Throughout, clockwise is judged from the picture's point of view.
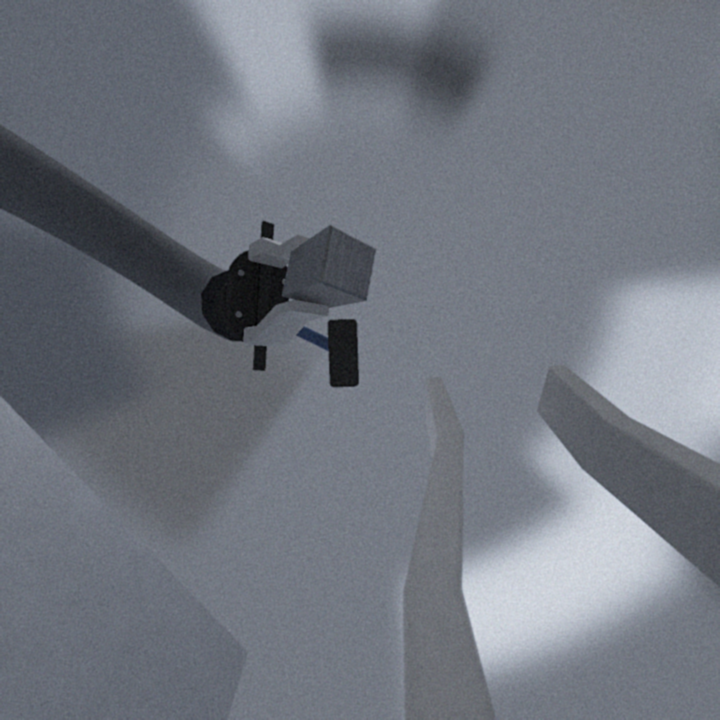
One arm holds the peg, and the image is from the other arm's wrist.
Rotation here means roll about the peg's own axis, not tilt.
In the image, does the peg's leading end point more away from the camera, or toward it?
Toward

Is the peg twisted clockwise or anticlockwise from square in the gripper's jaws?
Clockwise
